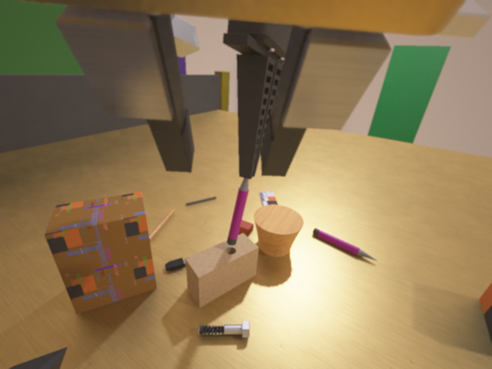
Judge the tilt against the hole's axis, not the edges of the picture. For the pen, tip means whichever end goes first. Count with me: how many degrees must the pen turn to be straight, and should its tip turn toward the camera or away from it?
4 degrees, away from the camera.
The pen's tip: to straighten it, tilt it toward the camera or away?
Away, by 4°.
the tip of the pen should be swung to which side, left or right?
right
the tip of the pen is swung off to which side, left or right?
left
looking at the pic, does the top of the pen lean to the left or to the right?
right
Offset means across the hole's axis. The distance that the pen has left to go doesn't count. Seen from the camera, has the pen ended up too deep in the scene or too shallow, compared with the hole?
Too deep
